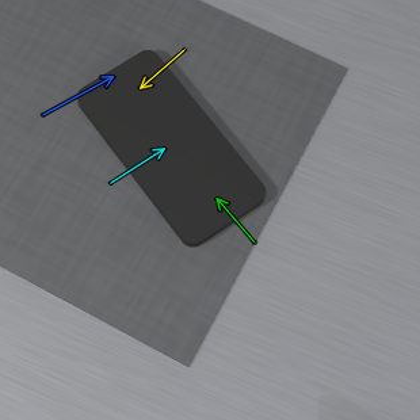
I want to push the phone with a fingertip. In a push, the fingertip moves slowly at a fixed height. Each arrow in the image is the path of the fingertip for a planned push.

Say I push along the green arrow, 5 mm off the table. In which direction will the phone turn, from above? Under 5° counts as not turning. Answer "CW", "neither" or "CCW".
neither
